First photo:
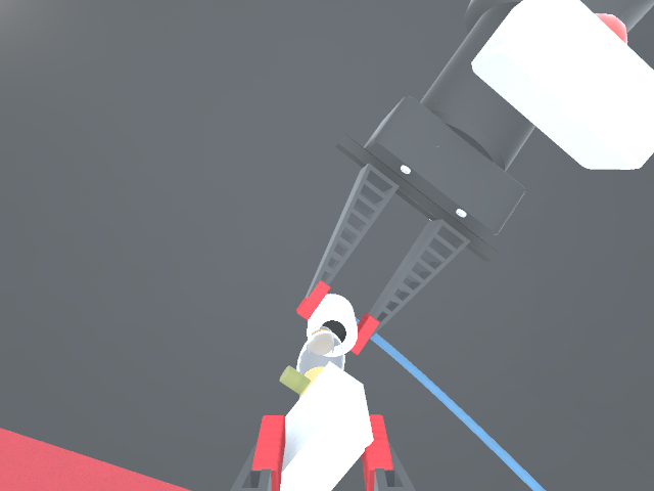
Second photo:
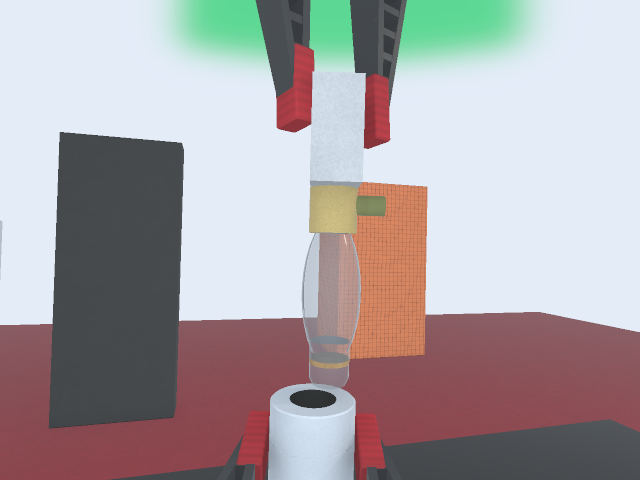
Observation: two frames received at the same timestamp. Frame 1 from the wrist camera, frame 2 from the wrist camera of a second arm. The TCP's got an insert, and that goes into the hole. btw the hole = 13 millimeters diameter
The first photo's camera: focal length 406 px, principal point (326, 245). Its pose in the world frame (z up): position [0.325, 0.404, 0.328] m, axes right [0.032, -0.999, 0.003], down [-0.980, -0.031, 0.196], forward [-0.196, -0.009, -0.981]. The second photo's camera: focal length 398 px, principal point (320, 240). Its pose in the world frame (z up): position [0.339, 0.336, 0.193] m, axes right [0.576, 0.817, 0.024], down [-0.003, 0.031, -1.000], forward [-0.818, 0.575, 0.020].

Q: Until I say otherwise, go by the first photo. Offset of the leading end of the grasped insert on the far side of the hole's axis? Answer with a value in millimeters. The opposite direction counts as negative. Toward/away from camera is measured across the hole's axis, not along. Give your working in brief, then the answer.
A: The first photo: tip at (321, 336), hole at (332, 333)
The second photo: tip at (328, 383), hole at (313, 398)
Let g be the gap along the axis, d the offset away from the first photo's camera, and s the offset to the right in the first photo
s ≈ -5.3 mm
In the first photo it looks 0.9 mm out along the axis: 0.38 g + 0.92 d + 0.03 s = 0.9
In the second photo it looks 4.1 mm out along the axis: 0.93 g + 0.29 d - 0.23 s = 4.1
Solving: g = 3.1 mm, d = -0.1 mm
=> -0.1
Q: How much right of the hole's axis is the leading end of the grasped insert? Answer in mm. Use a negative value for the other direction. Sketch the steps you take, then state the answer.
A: Tip at (321, 336), hole at (332, 333)
Gap along the axis ≈ 3.3 mm
Pushed straight in, it lands at (321, 333)
Its miss has a component of 11.4 px left
Scale that way ≈ 2.16 px/mm
Offset = 11.4 / 2.16 = 5.3 mm
=> -5.3
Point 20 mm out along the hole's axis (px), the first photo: (333, 352)
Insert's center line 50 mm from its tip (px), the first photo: (320, 395)
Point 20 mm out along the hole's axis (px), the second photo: (315, 326)
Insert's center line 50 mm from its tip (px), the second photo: (333, 207)
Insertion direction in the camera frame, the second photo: [-0.03, 1.00, 0.00]
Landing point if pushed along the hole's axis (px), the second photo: (328, 394)
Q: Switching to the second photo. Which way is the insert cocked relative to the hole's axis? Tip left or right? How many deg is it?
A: 0°
